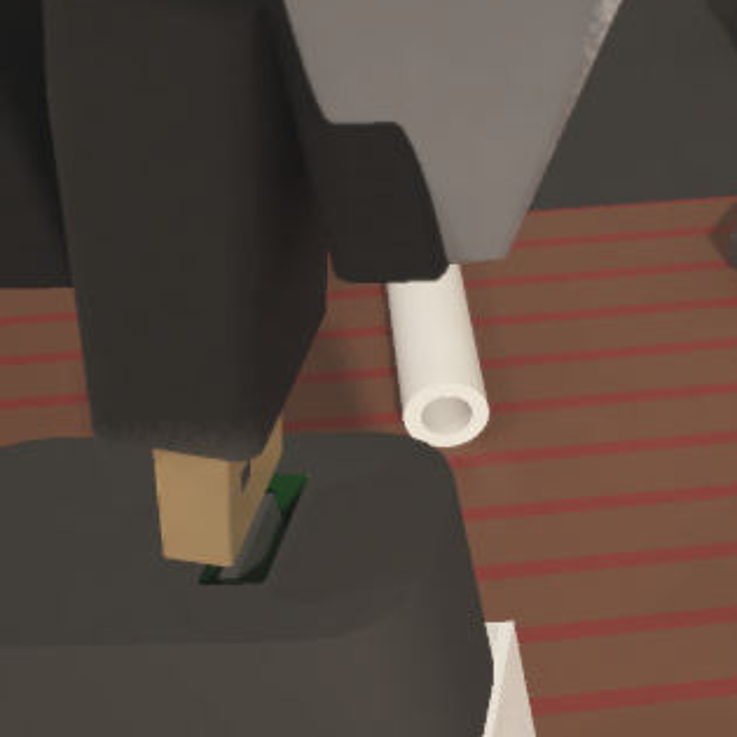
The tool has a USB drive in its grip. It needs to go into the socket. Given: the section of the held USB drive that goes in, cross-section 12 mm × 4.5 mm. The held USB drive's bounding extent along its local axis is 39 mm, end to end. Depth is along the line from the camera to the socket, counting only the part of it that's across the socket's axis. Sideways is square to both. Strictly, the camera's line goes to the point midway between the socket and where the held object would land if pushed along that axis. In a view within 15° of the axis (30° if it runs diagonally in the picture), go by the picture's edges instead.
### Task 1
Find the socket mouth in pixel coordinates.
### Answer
(255, 526)
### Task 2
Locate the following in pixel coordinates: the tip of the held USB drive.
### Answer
(225, 503)
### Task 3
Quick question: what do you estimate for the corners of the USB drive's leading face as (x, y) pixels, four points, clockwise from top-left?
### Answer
(220, 442), (283, 452), (232, 570), (161, 559)
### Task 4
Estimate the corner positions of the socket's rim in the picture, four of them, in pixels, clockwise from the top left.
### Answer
(248, 474), (309, 473), (264, 583), (196, 585)
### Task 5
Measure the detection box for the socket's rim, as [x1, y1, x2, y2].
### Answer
[196, 473, 309, 585]
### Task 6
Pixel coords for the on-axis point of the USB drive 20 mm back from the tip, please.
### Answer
(214, 266)
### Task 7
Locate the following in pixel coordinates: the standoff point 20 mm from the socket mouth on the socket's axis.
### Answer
(176, 306)
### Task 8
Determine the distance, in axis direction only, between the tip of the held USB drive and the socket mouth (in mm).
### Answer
6.9
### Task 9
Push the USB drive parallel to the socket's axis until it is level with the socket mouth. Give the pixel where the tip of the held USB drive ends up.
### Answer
(252, 573)
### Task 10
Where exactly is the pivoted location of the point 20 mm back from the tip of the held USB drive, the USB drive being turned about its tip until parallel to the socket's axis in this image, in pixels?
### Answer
(132, 254)
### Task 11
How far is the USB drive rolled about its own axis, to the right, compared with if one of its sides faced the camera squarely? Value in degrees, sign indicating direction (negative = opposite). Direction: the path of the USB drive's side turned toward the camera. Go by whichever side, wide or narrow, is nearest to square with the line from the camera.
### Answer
-19
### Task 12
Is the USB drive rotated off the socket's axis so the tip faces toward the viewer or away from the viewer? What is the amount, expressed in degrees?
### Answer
8° away
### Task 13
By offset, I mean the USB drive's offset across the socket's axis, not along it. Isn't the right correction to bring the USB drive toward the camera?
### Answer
No
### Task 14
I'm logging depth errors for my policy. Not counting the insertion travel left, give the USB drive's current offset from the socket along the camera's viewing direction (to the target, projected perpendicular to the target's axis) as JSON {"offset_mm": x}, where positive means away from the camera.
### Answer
{"offset_mm": -5.1}
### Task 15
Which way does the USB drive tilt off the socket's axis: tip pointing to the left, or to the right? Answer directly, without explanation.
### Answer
left
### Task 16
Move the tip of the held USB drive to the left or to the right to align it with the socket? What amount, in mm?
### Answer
1.4 mm right
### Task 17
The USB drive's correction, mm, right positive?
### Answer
1.4 mm
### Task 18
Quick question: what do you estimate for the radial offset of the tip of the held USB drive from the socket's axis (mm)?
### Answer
5.3
